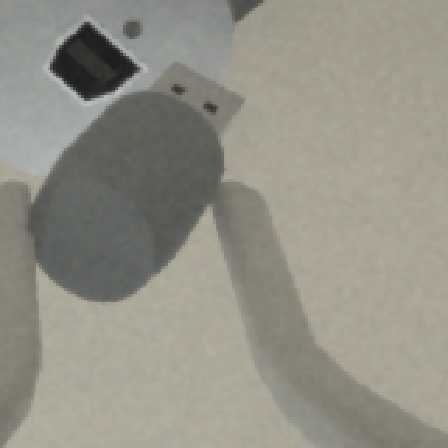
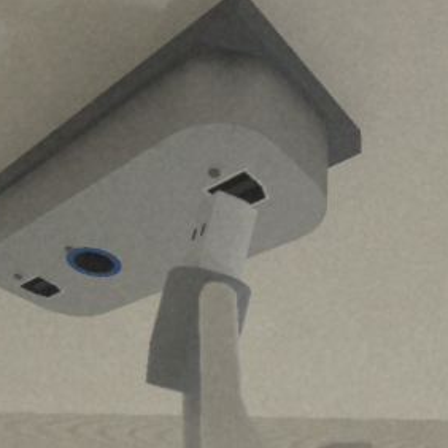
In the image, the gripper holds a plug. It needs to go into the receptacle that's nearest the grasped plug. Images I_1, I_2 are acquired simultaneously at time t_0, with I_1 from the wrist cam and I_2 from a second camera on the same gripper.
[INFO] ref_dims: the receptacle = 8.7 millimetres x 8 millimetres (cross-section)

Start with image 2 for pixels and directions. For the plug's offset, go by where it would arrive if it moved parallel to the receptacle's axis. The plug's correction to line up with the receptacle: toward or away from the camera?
Away
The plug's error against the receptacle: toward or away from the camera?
Toward
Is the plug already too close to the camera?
Yes
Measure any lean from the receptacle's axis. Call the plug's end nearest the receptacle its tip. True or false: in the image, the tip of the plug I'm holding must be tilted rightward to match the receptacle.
False
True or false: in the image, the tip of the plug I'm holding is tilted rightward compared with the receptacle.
True
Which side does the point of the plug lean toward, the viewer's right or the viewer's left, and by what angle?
The viewer's right, 9°
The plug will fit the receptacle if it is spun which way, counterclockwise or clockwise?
clockwise
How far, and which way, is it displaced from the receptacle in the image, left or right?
1.4 mm left
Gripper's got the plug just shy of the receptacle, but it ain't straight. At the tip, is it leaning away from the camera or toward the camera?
Toward
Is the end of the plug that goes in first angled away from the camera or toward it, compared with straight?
toward
